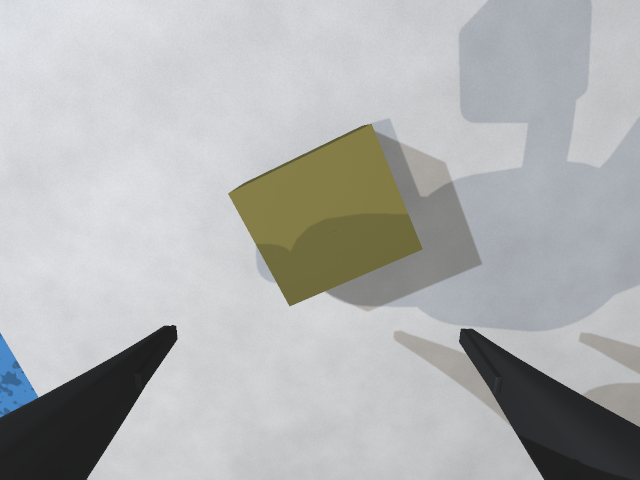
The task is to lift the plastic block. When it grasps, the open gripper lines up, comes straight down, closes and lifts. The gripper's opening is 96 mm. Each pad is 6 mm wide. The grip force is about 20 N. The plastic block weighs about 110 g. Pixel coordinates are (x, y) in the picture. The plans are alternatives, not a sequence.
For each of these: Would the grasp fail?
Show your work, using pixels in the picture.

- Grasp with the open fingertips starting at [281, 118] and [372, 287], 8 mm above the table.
Way in: clear.
The fingers overlap it by 25 mm from their tips.
Width at the pads: 57 mm
Once gripped, the pads press on it head-on.
Weight: about 110 g
Center of mass: [326, 213], 2 mm horizontally from the middle of where it's gripped
The pads can hold that.
Answer: No.

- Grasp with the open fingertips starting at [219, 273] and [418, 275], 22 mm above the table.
Way in: clear.
The fingers overlap it by 11 mm from their tips.
They meet a corner or a slope.
That's too steep for friction to hold.
Answer: Yes.
